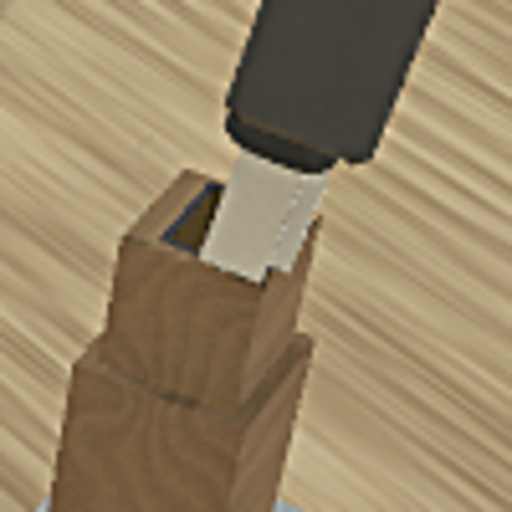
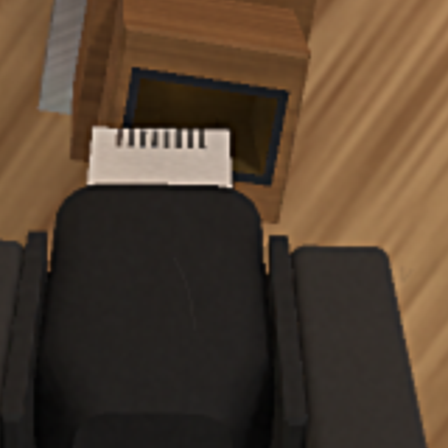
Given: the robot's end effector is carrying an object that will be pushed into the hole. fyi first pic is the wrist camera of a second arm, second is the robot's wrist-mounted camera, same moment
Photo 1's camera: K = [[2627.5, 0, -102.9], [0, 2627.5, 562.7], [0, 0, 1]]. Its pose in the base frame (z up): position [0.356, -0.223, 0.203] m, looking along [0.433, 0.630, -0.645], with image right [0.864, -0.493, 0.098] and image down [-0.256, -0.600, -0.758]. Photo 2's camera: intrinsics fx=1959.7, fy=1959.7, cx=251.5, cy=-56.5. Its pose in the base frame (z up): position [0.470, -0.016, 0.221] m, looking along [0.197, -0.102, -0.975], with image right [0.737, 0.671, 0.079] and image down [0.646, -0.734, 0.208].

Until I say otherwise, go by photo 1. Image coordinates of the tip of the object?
(243, 241)

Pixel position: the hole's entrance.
(223, 224)

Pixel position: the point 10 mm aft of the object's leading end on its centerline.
(274, 163)

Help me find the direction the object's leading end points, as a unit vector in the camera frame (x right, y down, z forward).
[-0.21, 0.69, 0.70]

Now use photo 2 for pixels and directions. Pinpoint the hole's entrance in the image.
(202, 127)

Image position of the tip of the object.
(160, 162)

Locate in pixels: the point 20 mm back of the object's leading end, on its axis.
(157, 278)

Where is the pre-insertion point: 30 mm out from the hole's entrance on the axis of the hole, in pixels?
(225, 252)

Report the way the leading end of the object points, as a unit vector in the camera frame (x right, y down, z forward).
[-0.03, -0.34, 0.94]

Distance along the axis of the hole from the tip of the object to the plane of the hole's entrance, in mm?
0.9 mm

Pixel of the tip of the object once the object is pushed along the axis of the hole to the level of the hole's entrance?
(159, 159)

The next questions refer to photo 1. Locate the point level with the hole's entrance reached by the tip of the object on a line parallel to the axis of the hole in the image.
(242, 249)

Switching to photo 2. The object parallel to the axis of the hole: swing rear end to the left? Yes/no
no

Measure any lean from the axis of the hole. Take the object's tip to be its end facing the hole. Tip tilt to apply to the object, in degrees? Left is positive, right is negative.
+4°

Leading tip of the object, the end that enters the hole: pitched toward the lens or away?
Toward the lens

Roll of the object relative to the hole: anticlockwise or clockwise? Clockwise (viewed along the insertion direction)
anticlockwise

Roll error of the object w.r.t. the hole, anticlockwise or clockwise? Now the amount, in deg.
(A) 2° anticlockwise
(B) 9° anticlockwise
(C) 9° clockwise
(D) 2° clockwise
B

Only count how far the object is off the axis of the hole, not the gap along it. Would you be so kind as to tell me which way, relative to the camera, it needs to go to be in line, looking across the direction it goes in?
Toward the camera

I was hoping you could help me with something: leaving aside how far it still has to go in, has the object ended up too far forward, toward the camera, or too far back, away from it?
back

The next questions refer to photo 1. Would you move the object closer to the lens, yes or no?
No

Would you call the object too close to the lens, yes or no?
Yes
